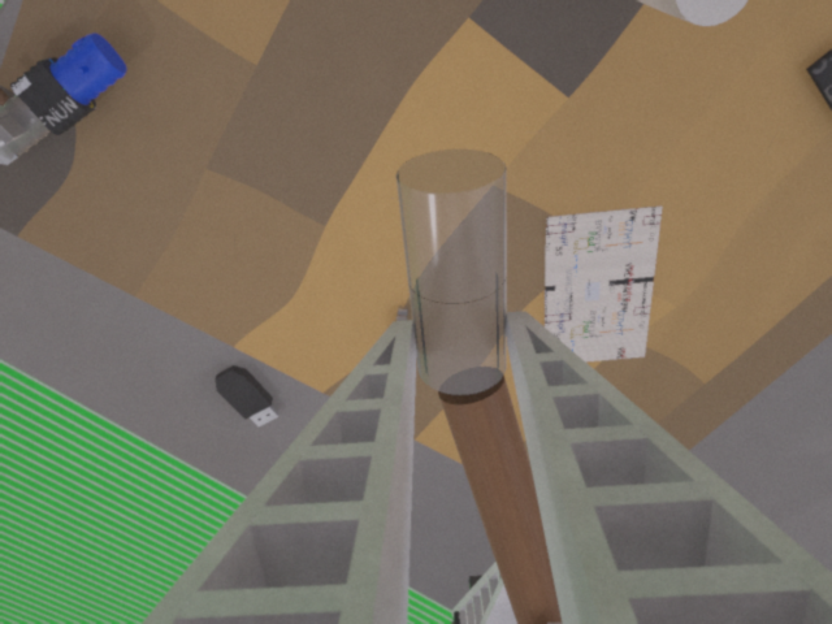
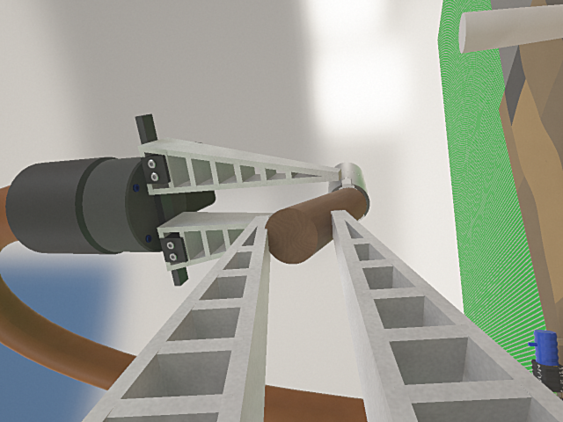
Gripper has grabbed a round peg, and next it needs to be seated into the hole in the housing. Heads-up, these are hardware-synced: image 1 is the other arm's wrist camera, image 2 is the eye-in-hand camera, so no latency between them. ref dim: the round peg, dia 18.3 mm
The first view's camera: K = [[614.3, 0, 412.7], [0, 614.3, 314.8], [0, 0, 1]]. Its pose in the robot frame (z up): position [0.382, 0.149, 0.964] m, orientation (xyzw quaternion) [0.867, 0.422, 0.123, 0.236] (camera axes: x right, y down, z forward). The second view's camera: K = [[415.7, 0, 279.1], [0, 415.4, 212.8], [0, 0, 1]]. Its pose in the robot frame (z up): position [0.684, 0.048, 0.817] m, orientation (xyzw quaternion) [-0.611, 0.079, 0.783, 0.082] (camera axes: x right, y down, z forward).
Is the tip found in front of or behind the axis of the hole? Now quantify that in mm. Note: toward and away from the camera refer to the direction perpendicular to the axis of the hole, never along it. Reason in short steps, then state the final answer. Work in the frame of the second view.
The second view: tip at (349, 204), hole at (348, 204)
The first view: tip at (471, 384), hole at (461, 364)
Let g be the gap along the axis, d the offset away from the second view's camera, and s the offset to the right in the second view
s ≈ 0.3 mm
In the second view it looks 0.4 mm out along the axis: 0.31 g + 0.95 d = 0.4
In the first view it looks 5.6 mm out along the axis: 0.76 g + 0.02 d - 0.65 s = 5.6
Solving: g = 7.7 mm, d = -2.1 mm
Final answer: In front, 2.1 mm
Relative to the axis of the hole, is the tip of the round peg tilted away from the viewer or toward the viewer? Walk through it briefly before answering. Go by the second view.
Tip at (349, 204)
50 mm back along its center line: (323, 218)
If it were straight, that would be at (352, 243)
The difference has a component of 24.5 px toward the viewer
At about 2.27 px/mm, that's 24.5 / 2.27 = 10.8 mm
Its rear end leans asin(10.8 / 50) = 12° that way, so its tip points away from the viewer
Final answer: Away
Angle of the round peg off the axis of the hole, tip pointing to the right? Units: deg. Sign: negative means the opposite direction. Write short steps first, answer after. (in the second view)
Tip at (349, 204)
50 mm back along its center line: (323, 218)
If it were straight, that would be at (352, 243)
The difference has a component of 26.2 px to the left
At about 2.46 px/mm, that's 26.2 / 2.46 = 10.7 mm
Its rear end leans asin(10.7 / 50) = 12° that way, so its tip points to the right
Final answer: +12
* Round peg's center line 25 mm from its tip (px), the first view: (494, 458)
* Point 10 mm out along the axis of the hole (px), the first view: (463, 392)
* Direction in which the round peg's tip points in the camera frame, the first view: [-0.30, -0.88, -0.38]
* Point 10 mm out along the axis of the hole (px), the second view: (348, 210)
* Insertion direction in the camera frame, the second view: [0.13, -0.33, 0.93]
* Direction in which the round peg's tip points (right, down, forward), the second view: [0.36, -0.13, 0.92]
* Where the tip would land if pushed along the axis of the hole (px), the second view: (348, 200)
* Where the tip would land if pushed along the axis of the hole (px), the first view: (470, 362)
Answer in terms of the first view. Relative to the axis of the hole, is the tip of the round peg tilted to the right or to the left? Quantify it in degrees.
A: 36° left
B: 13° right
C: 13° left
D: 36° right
C
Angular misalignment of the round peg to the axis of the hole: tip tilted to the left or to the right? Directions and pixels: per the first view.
Left
